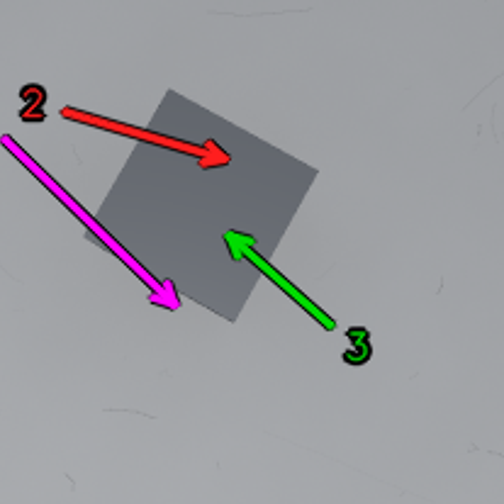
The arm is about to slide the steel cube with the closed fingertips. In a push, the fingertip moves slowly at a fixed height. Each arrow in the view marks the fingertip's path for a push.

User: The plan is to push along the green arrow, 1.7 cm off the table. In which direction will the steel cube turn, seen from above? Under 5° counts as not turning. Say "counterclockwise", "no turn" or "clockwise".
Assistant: no turn
